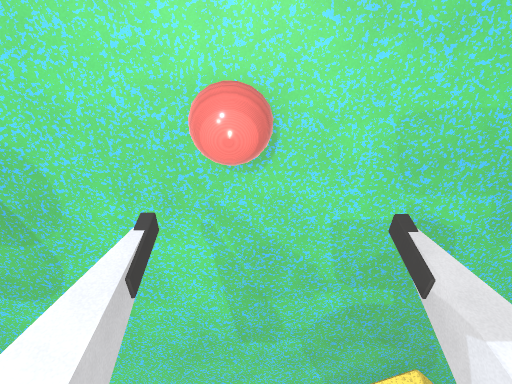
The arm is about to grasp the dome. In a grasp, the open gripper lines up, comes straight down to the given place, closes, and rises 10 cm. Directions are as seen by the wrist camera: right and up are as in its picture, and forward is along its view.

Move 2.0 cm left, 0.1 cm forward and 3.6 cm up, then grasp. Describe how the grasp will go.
It slips out of the fingers as they lift.

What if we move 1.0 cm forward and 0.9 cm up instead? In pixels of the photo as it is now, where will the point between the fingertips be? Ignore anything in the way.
(273, 199)

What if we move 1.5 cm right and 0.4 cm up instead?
(309, 213)

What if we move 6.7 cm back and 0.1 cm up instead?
(293, 248)

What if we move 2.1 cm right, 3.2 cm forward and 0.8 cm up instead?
(310, 201)
